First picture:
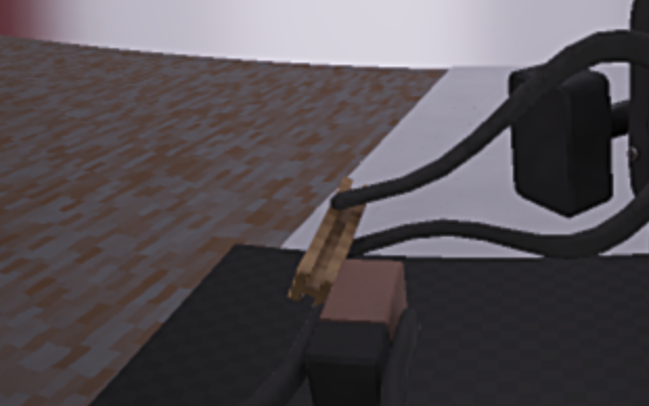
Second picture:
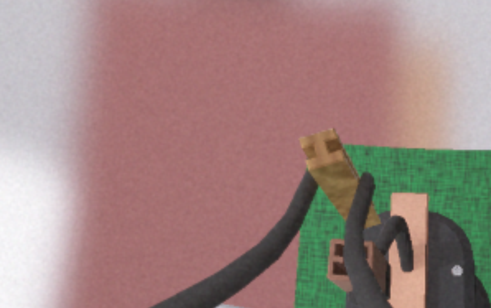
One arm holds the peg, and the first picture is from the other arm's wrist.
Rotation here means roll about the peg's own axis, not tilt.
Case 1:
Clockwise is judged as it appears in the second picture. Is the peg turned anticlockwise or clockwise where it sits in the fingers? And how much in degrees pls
Anticlockwise, 23°
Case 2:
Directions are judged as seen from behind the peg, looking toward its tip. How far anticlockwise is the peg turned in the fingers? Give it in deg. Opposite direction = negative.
23
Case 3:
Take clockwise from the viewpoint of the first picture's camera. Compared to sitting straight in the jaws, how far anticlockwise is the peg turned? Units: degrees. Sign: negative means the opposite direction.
-23
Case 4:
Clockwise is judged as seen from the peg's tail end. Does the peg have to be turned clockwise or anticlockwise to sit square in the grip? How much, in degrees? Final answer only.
Clockwise, 23°
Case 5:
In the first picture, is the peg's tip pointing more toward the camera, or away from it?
Toward
